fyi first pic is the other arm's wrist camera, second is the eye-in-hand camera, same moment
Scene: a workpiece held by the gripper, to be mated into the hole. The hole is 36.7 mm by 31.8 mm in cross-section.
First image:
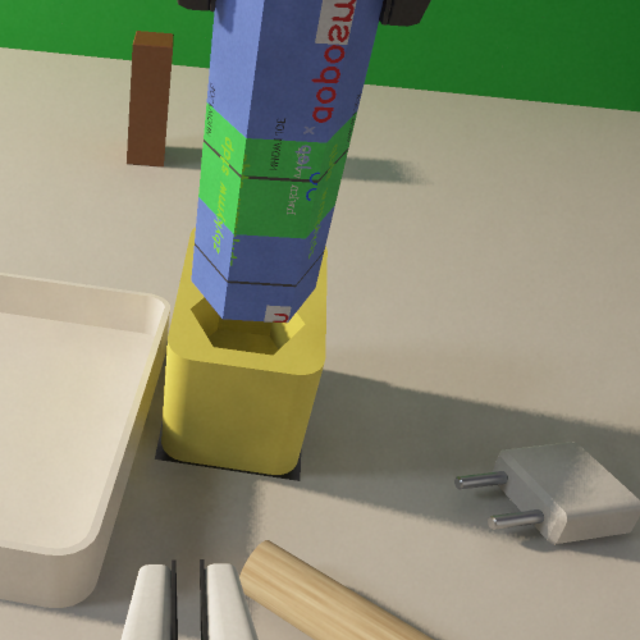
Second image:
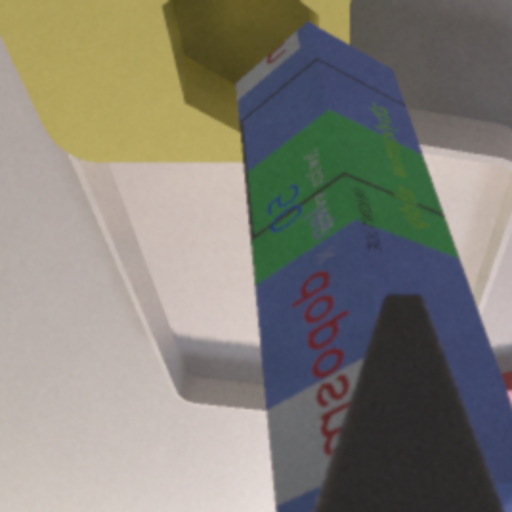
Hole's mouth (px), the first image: (247, 316)
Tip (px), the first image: (253, 284)
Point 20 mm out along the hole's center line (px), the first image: (255, 267)
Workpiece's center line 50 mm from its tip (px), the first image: (279, 123)
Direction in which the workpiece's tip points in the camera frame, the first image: [-0.03, 0.69, 0.72]
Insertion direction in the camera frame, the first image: [-0.03, 0.69, 0.72]
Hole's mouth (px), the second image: (248, 60)
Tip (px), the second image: (321, 123)
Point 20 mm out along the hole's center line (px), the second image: (254, 110)
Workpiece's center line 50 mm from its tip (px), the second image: (359, 296)
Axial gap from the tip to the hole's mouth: 2.43 cm
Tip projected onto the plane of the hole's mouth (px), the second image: (308, 63)
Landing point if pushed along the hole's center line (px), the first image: (243, 345)
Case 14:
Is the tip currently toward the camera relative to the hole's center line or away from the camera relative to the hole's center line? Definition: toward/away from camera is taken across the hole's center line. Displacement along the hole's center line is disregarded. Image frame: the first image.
Toward
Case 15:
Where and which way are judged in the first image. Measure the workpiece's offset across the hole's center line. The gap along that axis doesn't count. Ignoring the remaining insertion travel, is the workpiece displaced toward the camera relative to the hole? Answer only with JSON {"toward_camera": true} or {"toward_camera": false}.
{"toward_camera": true}
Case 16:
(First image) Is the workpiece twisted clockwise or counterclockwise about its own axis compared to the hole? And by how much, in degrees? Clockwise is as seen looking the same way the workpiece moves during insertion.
Counterclockwise, 6°
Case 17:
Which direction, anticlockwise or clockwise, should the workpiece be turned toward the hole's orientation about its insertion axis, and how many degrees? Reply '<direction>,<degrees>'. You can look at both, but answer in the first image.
clockwise,6
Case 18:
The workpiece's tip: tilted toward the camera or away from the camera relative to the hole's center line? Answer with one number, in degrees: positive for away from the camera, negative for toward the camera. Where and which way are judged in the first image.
0
